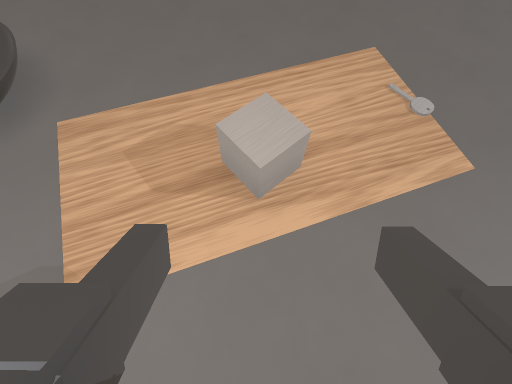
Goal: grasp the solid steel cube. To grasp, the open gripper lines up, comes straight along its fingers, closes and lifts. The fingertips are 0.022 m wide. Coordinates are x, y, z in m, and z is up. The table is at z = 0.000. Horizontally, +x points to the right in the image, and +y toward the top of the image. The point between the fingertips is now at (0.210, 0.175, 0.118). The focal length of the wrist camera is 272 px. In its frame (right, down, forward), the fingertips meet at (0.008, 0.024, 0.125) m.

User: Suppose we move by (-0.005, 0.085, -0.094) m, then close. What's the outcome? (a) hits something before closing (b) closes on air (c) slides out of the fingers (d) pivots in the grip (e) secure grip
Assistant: c
